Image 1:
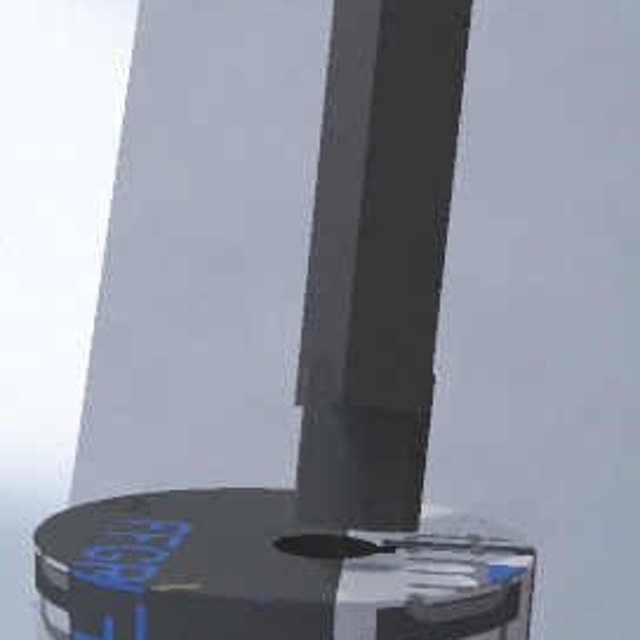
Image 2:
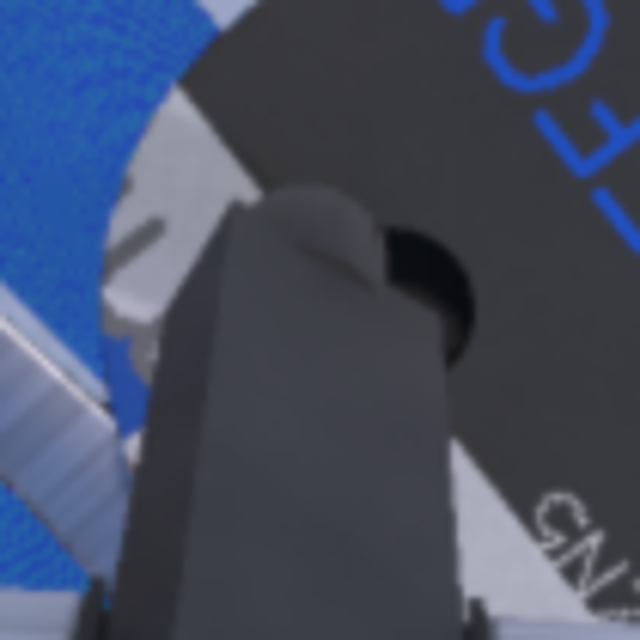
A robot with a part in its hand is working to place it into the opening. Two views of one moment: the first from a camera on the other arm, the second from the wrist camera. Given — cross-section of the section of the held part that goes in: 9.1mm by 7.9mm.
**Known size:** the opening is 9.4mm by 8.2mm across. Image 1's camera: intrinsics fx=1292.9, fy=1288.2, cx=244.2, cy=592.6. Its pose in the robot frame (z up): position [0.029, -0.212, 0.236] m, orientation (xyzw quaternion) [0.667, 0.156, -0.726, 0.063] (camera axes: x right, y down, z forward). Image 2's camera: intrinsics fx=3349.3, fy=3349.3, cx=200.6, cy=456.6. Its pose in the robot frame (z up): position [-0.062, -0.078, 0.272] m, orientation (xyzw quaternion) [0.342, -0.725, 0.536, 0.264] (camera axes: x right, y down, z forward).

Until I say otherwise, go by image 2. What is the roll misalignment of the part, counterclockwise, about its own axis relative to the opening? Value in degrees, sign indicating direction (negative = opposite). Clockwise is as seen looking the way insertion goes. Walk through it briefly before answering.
Across its tip, its midline runs from (235, 221) to (374, 301)
Matched to the opening, that would run from (254, 200) to (355, 322)
So it's rolled about 21° counterclockwise
Answer: +21
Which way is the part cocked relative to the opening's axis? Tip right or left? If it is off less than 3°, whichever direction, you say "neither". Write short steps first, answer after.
Tip at (304, 262)
30 mm back along its center line: (293, 468)
If it were straight, that would be at (238, 349)
The difference has a component of 54.5 px right
At about 25.21 px/mm, that's 54.5 / 25.21 = 2.2 mm
Its back end leans asin(2.2 / 30) = 4° that way, so its tip points left
Answer: Left
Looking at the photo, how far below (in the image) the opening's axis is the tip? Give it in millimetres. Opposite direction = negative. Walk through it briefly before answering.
Tip at (304, 262), opening at (391, 309)
Gap along the axis ≈ 2.5 mm
Pushed straight in, it lands at (309, 256)
Its miss has a component of 52.6 px up in the image
Scale that way ≈ 20.36 px/mm
Offset = 52.6 / 20.36 = 2.6 mm
Answer: -2.6
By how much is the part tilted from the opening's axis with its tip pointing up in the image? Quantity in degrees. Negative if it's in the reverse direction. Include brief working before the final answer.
Tip at (304, 262)
30 mm back along its center line: (293, 468)
If it were straight, that would be at (238, 349)
The difference has a component of 120.5 px down in the image
At about 25.0 px/mm, that's 120.5 / 25.0 = 4.8 mm
Its back end leans asin(4.8 / 30) = 9° that way, so its tip points up in the image
Answer: +9
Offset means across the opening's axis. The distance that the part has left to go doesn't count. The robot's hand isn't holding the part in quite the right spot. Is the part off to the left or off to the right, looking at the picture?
It's off to the left.
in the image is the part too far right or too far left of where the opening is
too far left
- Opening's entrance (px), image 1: (326, 546)
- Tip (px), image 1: (345, 527)
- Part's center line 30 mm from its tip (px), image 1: (389, 98)
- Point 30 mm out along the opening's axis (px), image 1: (346, 128)
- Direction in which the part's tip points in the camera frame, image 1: [-0.09, 0.99, 0.10]
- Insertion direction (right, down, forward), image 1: [-0.03, 0.96, 0.26]
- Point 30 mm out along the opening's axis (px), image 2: (345, 406)
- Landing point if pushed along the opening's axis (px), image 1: (344, 561)
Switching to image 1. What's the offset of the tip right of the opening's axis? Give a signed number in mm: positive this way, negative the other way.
+1.4
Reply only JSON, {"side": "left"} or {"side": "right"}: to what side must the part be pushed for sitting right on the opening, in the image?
{"side": "left"}
